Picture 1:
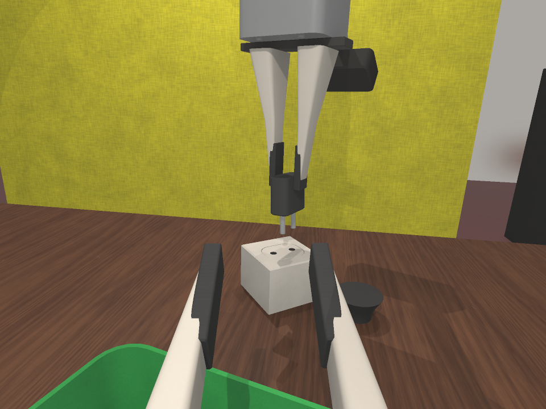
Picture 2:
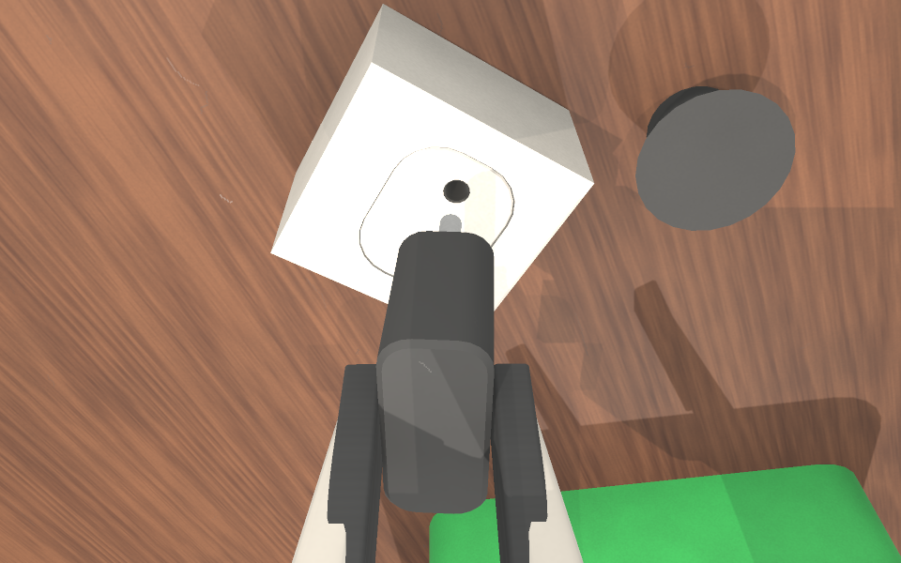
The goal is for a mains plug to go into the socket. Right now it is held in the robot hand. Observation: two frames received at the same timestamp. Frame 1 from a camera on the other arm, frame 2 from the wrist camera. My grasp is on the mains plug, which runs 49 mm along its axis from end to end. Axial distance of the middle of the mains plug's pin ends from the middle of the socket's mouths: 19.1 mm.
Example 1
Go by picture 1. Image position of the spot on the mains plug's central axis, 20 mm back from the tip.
(288, 208)

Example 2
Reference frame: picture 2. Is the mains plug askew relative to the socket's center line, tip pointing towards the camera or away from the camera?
Away

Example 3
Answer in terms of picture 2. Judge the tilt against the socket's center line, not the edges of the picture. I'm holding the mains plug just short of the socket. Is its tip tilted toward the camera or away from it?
Away from the camera.

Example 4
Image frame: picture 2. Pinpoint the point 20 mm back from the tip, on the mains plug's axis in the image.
(445, 321)

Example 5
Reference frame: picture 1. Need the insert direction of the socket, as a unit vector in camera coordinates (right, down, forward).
[-0.03, 0.96, 0.29]

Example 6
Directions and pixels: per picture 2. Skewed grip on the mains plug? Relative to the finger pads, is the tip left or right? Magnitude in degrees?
3.7° right

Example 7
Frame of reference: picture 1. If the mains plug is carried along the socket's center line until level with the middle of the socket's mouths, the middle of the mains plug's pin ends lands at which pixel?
(287, 251)

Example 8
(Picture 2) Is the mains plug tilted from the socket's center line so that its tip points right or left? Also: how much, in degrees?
3.7° right

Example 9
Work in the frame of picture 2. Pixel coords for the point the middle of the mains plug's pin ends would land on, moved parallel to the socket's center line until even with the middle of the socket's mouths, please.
(449, 214)

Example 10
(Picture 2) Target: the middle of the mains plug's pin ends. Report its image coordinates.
(450, 262)

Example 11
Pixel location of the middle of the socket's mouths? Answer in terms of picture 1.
(282, 251)

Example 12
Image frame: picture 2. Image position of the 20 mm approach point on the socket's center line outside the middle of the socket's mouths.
(435, 274)

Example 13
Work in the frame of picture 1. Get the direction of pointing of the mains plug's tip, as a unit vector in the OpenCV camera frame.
[0.01, 0.97, 0.22]

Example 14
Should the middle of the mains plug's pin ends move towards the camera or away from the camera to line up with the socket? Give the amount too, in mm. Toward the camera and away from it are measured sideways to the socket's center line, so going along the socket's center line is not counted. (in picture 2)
2 mm away

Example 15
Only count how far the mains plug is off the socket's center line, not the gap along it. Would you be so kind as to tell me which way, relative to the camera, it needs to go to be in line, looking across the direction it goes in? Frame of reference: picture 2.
Away from the camera

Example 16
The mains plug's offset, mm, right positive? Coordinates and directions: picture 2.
3 mm

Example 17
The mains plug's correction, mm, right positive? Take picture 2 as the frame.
-3 mm

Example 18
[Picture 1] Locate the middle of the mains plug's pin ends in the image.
(288, 231)

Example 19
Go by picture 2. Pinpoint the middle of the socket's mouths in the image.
(435, 223)

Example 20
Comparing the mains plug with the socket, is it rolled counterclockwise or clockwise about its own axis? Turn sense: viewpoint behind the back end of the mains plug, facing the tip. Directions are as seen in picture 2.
Counterclockwise

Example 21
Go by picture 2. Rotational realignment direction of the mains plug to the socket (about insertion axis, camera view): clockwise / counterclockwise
clockwise

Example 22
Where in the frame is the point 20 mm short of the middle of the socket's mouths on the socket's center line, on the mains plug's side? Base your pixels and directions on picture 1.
(283, 230)

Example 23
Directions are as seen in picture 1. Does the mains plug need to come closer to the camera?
Yes.

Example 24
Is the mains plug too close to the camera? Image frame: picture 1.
No.
